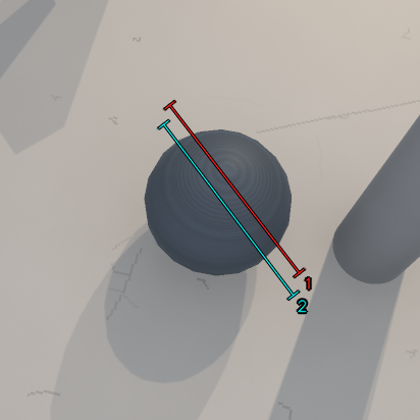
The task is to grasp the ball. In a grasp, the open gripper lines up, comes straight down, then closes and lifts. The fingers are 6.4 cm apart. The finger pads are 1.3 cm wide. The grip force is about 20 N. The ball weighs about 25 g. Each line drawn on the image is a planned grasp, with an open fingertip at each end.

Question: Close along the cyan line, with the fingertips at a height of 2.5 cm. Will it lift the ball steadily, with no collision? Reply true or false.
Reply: true
